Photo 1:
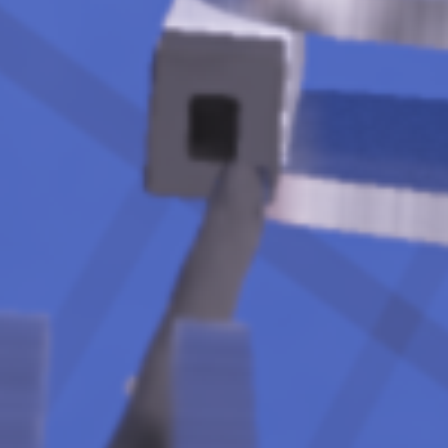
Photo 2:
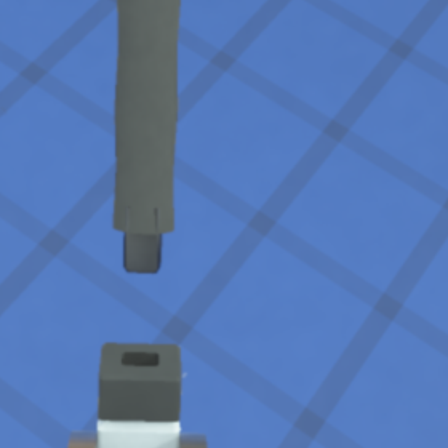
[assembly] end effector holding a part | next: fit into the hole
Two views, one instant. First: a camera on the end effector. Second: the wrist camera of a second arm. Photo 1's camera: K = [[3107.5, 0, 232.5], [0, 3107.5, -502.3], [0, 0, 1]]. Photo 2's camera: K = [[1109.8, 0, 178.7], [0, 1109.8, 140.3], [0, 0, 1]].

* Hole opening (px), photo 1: (213, 128)
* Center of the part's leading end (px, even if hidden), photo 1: (244, 194)
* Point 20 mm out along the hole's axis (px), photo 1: (183, 224)
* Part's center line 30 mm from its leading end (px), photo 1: (176, 373)
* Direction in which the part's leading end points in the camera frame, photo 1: [0.12, -0.07, 0.99]
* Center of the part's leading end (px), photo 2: (142, 269)
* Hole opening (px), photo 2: (140, 359)
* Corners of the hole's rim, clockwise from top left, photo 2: (122, 351), (159, 352), (159, 366), (121, 365)
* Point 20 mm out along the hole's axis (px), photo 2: (145, 201)
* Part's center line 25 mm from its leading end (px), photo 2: (147, 49)
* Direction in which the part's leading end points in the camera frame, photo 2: [-0.03, 0.96, 0.27]
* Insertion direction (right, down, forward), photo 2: [-0.04, 0.95, 0.31]
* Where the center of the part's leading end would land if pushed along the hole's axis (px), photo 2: (139, 371)
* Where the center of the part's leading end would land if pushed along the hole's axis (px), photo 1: (259, 134)

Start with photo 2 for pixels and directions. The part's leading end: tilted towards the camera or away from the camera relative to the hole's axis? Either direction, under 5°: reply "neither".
neither

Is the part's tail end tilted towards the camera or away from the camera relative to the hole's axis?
Away
